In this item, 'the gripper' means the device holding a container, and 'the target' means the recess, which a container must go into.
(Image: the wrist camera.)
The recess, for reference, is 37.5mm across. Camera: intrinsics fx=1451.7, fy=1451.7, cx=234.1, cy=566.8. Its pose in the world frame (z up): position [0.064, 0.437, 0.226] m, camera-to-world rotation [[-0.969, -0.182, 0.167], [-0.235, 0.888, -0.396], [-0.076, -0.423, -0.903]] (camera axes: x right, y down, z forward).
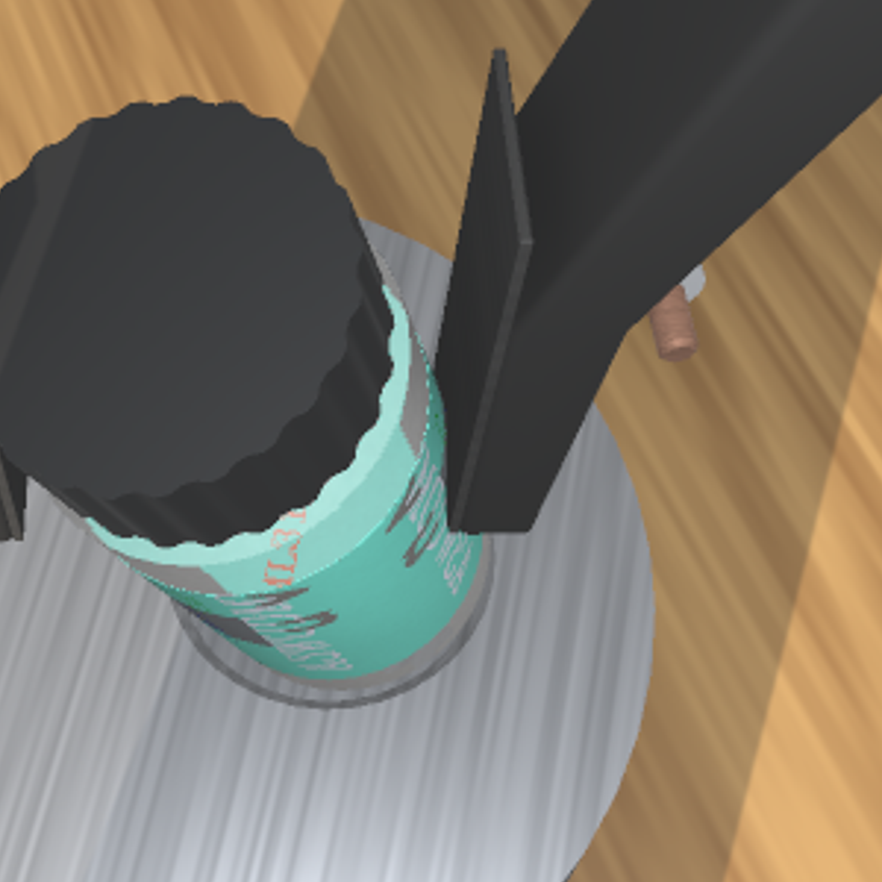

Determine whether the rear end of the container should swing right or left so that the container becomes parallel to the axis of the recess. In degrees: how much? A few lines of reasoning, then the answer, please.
Leading end at (348, 553)
50 mm back along its center line: (220, 385)
If it were straight, that would be at (345, 286)
The difference has a component of 127.4 px left
At about 12.41 px/mm, that's 127.4 / 12.41 = 10.3 mm
Its rear end leans asin(10.3 / 50) = 12° that way, so its leading end points right
Answer: right, 12°
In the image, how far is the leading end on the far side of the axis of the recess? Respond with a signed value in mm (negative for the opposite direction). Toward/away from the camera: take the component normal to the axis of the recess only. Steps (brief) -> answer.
Leading end at (348, 553), recess at (328, 553)
Gap along the axis ≈ 15.0 mm
Pushed straight in, it lands at (349, 606)
Its miss has a component of 53.3 px to the near side
Scale that way ≈ 7.43 px/mm
Offset = 53.3 / 7.43 = 7.2 mm
Answer: -7.2
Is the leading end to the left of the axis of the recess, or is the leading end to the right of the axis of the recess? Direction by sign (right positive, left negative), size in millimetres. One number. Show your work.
Leading end at (348, 553), recess at (328, 553)
Gap along the axis ≈ 15.0 mm
Pushed straight in, it lands at (349, 606)
Its miss has a component of 19.4 px right
Scale that way ≈ 8.19 px/mm
Offset = 19.4 / 8.19 = 2.4 mm
Answer: 2.4
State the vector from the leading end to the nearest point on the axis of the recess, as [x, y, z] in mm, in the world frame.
[4.0, -6.4, 0.0]
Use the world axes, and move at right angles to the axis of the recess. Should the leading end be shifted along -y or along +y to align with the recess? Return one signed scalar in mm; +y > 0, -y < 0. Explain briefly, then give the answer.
Move right ≈ -2.4 mm, along [-0.97, -0.23, 0.00]
Move to the far side ≈ 7.2 mm, along [0.23, -0.97, 0.00]
y: -2.4 × -0.23 + 7.2 × -0.97 = -6.4 mm
Answer: -6.4
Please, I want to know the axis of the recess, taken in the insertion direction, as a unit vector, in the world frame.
[0.00, 0.00, -1.00]
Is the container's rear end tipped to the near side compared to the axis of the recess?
yes
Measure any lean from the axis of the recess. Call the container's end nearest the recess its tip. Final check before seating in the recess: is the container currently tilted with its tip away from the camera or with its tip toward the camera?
It is tilted with its tip 9° away from the camera.
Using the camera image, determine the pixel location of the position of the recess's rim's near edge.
(331, 696)
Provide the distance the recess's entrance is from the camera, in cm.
18.0 cm
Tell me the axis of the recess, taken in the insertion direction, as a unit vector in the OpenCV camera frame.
[0.08, 0.42, 0.90]
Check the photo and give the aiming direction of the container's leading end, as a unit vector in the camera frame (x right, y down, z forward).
[0.28, 0.26, 0.92]
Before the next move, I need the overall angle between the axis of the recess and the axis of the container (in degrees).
15°
